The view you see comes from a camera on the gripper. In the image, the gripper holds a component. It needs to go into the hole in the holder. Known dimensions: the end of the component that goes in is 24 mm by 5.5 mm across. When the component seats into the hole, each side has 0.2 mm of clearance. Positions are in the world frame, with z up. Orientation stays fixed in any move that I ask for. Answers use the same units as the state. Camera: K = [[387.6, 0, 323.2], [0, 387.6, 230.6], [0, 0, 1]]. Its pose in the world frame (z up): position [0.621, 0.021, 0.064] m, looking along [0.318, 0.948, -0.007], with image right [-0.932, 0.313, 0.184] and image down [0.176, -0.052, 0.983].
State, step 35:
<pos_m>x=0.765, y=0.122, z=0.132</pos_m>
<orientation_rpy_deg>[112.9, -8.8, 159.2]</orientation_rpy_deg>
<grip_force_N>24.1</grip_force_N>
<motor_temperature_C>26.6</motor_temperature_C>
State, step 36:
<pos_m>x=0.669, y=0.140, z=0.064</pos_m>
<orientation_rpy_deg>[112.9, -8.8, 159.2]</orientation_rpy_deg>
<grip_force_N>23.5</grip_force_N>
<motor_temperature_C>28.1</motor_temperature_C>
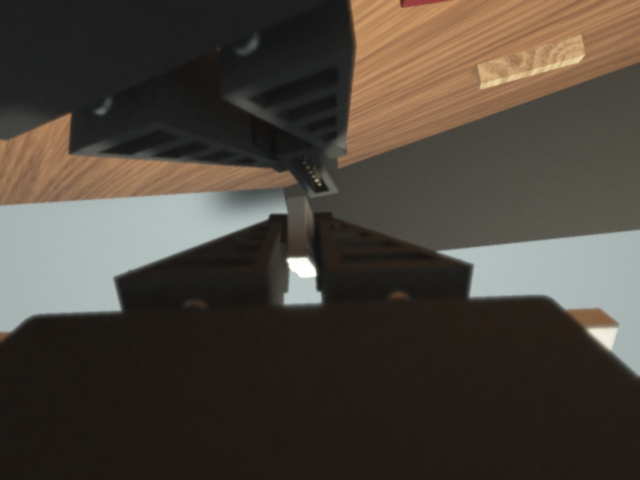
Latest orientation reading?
[112.9, -8.8, 159.2]

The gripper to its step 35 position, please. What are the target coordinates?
x=0.765, y=0.122, z=0.132

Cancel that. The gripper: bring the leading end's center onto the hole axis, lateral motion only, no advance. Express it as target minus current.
x=-0.004, y=-0.002, z=-0.001
